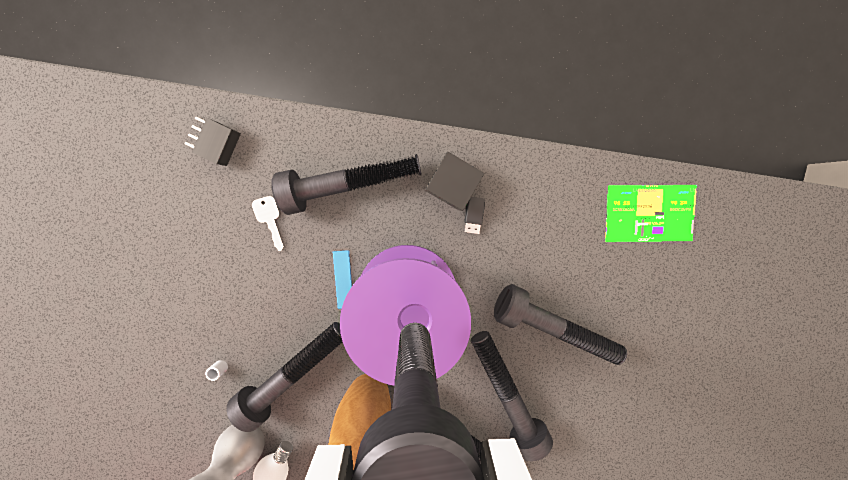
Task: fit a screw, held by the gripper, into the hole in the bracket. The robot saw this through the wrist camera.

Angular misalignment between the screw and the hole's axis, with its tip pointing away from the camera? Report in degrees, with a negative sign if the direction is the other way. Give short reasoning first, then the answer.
If it were straight, the screw would be seen about 22° from end-on
It's seen about 20° from end-on
Its back end leans 22 - 20 = 2° toward the camera, so its tip points away from the camera
So: 2
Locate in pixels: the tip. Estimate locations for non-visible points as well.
[414, 337]
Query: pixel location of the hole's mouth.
[414, 320]
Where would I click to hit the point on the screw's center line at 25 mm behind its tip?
[415, 352]
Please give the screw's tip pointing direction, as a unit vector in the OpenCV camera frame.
[-0.02, -0.07, 1.00]
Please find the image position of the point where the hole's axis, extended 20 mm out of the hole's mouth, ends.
[415, 331]
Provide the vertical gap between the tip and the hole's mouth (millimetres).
31.7
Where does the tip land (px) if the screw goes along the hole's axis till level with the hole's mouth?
[414, 319]
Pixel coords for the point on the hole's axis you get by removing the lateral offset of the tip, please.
[415, 338]
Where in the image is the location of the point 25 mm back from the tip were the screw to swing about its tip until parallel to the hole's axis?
[415, 354]
